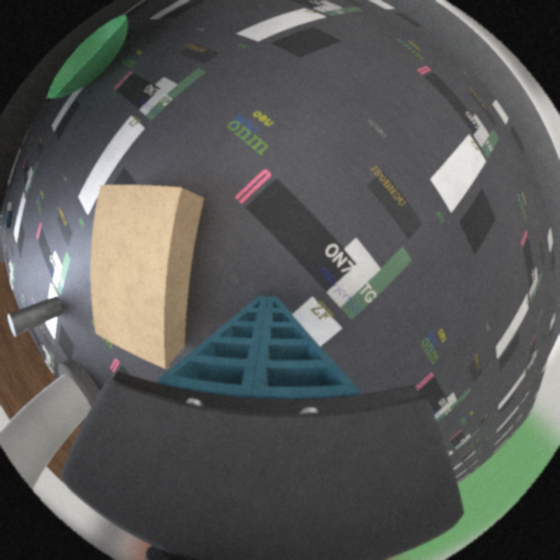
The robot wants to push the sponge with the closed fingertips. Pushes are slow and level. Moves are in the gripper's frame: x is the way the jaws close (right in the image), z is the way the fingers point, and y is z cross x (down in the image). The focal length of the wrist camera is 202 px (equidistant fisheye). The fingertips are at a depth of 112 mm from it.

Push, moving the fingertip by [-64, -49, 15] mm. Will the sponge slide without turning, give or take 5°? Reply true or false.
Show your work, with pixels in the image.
The push goes from [268, 304] to [162, 220].
In the image, it goes mostly left.
The center of mass is at [136, 271]. Projected to the push's height, it's at [140, 270].
The push's line passes above the center of mass.
Pushing left, above the center of mass, turns it counterclockwise.
Answer: false
